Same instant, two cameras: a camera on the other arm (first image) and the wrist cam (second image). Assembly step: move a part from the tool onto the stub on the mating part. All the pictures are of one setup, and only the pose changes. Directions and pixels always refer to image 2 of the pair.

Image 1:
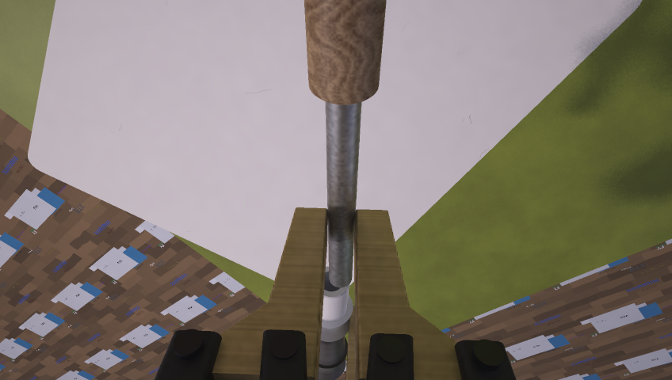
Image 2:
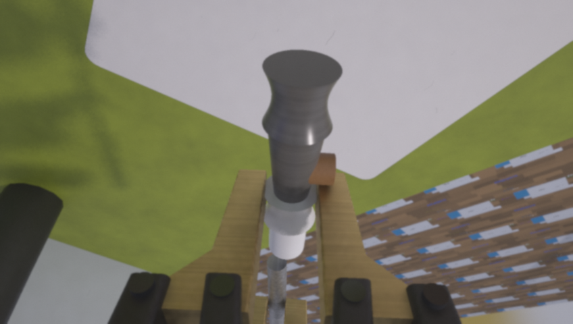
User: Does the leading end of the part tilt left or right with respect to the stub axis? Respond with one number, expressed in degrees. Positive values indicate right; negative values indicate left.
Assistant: -2
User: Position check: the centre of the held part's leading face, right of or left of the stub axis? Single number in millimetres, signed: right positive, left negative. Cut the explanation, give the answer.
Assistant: 3
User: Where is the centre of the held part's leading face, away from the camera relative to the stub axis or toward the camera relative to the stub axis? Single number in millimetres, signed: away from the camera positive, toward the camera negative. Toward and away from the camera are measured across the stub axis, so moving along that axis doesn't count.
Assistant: 2
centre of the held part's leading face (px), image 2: [286, 244]
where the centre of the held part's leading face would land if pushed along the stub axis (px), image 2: [286, 255]

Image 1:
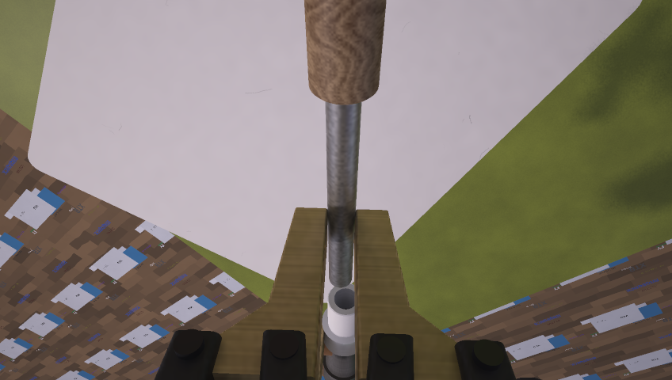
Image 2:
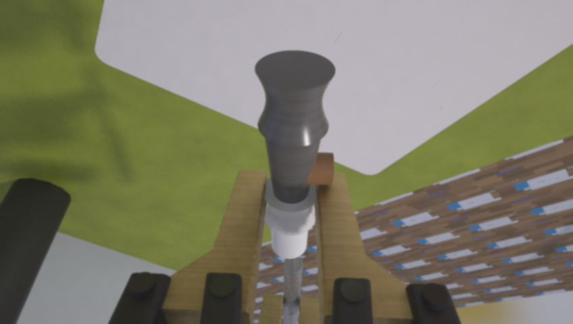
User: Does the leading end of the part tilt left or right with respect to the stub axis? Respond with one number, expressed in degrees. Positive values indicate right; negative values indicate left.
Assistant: 0
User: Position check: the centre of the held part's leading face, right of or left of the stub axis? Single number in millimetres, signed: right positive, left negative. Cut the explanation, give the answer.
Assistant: -2
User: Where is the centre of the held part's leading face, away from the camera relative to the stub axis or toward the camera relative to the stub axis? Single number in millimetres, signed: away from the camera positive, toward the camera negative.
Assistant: 0
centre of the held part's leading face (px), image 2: [289, 243]
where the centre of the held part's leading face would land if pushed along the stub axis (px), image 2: [288, 263]

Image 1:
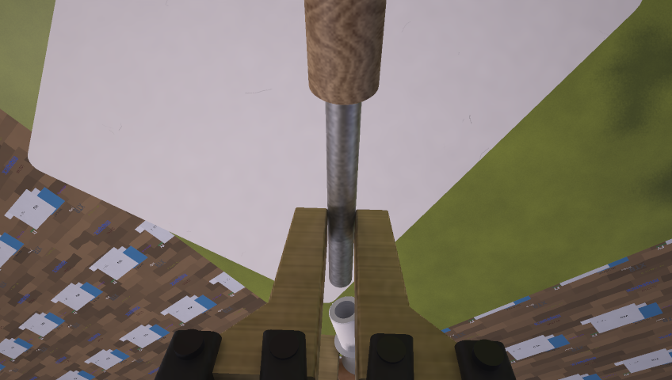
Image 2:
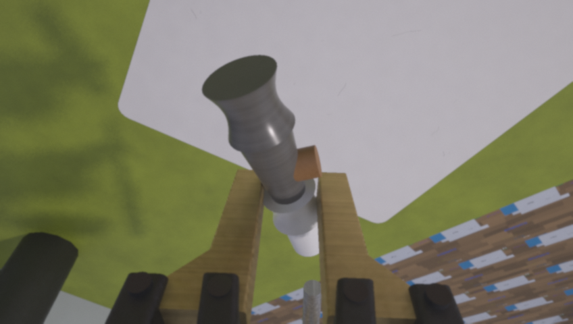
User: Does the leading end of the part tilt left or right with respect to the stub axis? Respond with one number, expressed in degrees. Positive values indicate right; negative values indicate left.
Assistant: 15
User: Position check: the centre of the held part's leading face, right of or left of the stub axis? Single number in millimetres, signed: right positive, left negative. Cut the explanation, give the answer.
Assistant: -2
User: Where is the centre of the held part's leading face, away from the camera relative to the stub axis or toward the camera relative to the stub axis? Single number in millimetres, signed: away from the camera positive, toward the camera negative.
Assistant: 1
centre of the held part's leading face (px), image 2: [310, 241]
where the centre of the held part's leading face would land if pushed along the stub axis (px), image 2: [308, 284]

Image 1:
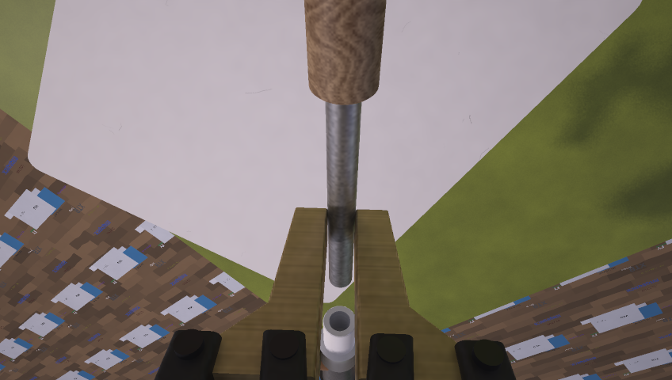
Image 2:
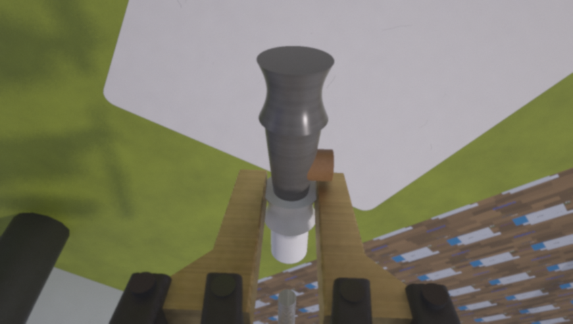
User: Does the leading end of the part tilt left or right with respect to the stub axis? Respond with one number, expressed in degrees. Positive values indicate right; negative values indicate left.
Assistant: 0
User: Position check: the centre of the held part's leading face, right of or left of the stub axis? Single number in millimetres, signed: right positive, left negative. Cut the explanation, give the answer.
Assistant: 0
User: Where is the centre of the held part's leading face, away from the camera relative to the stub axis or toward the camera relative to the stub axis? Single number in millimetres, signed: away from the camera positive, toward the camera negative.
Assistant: 0
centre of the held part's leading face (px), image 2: [288, 249]
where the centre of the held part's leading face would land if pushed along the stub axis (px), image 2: [287, 297]

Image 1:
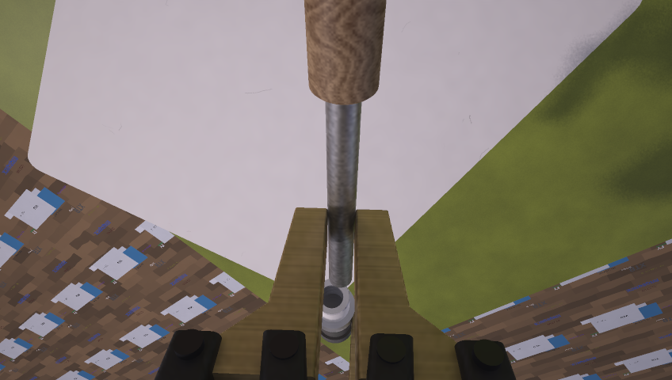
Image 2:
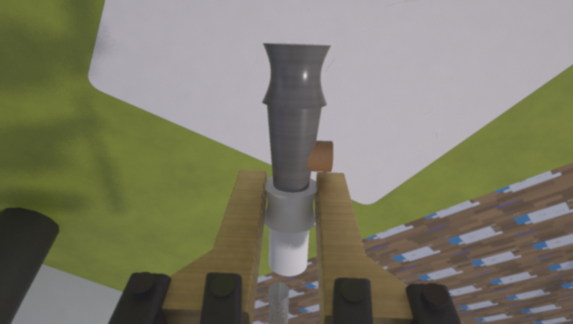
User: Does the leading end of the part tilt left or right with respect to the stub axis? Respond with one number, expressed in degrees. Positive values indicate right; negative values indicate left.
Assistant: -1
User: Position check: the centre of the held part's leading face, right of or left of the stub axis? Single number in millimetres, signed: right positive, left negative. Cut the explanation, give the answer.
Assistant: 3
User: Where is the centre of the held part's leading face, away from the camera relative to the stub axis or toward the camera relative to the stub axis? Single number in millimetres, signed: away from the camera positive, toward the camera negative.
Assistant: 1
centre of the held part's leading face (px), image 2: [287, 264]
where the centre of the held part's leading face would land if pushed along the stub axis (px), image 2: [287, 289]
